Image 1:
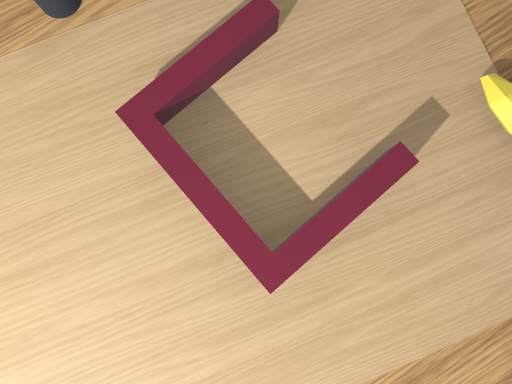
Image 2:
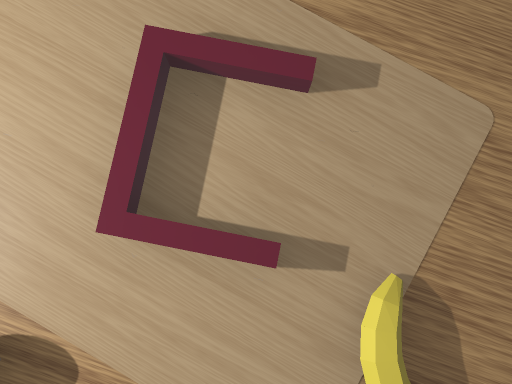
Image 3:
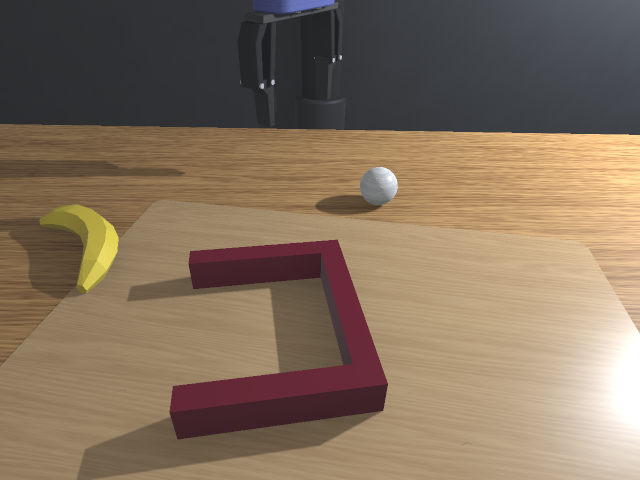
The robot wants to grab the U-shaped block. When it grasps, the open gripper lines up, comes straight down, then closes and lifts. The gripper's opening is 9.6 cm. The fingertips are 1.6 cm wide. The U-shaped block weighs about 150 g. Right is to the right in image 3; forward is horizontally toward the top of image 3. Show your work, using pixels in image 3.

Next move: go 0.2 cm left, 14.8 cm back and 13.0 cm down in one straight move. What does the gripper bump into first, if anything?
Path of the gripper's tip: [296, 109] to [288, 300]
Height above the table: 9.2 cm to -3.8 cm
After 13.3 cm, a finger hits the U-shaped block at [259, 245].
Answer: The U-shaped block
